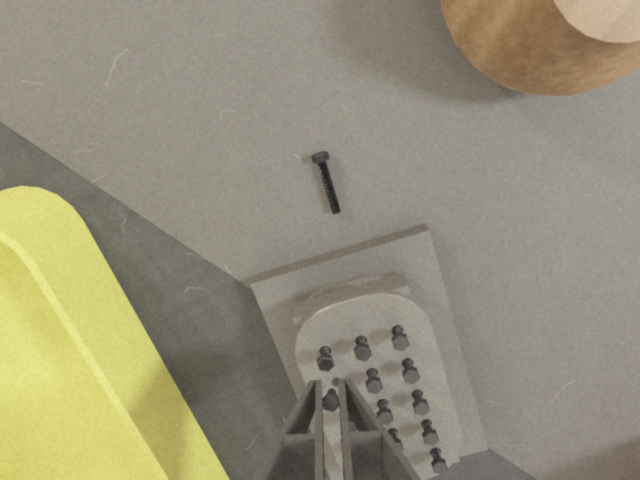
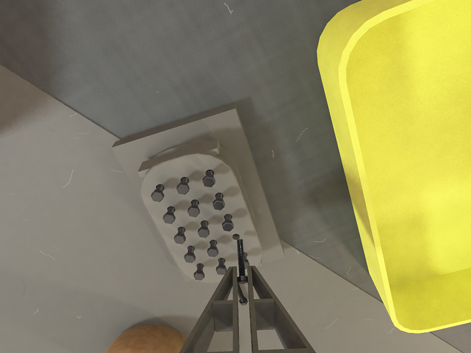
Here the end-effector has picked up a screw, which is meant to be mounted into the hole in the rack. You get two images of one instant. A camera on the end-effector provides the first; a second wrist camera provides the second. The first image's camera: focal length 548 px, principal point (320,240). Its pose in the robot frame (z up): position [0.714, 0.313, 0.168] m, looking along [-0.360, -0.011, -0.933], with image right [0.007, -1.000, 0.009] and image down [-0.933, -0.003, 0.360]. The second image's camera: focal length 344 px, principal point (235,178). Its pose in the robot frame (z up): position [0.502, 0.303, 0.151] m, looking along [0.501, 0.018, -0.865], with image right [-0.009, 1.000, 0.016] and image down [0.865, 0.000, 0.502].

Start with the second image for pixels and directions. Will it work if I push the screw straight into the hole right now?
No. Swing the screw's tail end 29 deg closer to the camera, pivoting on its tip. Shift the screw 1.8 mm left and 1.1 mm farther from the camera. Then slide it straight in.
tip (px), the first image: (331,392)
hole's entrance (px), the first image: (336,382)
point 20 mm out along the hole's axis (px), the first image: (339,425)
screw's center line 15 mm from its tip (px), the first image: (331,400)
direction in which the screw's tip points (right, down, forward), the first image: [0.04, 0.14, 0.99]
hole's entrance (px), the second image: (236,236)
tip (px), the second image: (239,239)
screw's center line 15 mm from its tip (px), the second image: (241,271)
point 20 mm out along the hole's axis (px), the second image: (236,266)
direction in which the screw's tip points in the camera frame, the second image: [-0.06, -0.86, 0.51]
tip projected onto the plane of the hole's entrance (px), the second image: (239,234)
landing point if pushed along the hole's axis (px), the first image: (331,385)
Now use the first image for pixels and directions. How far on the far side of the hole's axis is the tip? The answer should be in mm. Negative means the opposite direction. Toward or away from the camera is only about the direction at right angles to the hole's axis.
1.0
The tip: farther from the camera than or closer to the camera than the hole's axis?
farther
